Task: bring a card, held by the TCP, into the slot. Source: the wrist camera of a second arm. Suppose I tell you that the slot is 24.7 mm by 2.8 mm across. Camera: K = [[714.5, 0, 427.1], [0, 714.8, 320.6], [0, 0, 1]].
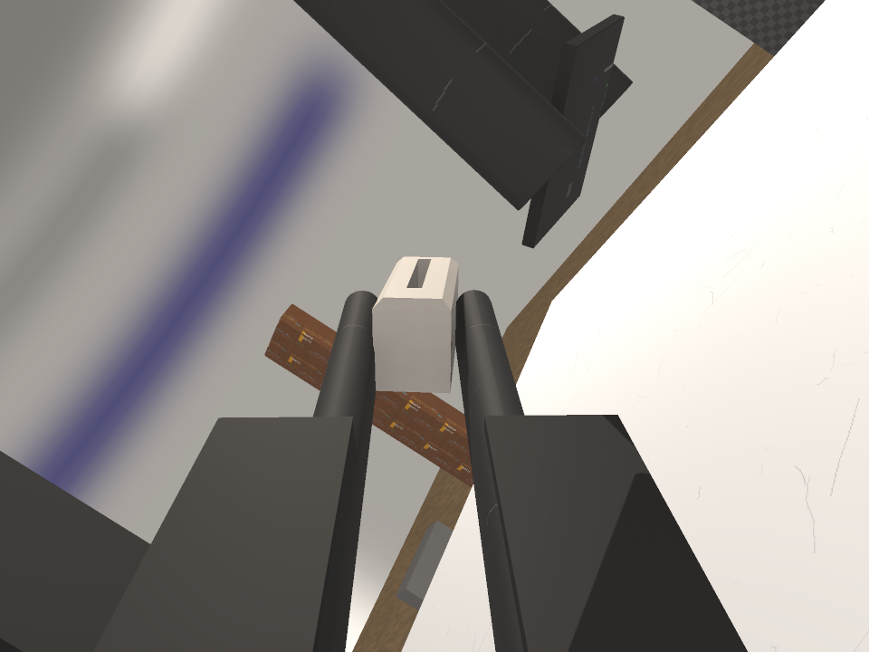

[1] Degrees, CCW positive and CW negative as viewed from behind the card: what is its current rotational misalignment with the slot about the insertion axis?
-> -23°
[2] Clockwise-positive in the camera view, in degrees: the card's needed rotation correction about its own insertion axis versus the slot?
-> -23°
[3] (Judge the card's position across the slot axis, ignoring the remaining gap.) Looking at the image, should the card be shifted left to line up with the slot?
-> Yes
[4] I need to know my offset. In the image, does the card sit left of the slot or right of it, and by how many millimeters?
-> Right of it, 24.2 mm
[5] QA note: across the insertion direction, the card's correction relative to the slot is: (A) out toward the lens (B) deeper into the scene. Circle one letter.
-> B
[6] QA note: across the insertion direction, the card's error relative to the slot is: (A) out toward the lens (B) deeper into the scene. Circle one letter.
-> A
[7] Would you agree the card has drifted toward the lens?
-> Yes
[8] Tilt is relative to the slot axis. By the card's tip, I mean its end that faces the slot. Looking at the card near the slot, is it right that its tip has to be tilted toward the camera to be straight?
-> Yes
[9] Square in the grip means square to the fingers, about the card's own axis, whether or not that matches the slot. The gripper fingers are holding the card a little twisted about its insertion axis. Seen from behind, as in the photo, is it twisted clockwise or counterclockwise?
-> Clockwise
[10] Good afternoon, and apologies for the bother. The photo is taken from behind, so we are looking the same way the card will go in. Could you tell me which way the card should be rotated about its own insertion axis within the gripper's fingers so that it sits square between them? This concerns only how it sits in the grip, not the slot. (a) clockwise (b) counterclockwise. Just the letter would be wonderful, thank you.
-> b
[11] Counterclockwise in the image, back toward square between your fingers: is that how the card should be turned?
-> Yes
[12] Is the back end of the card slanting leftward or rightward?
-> It slants rightward.
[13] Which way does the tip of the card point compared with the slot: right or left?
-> Left
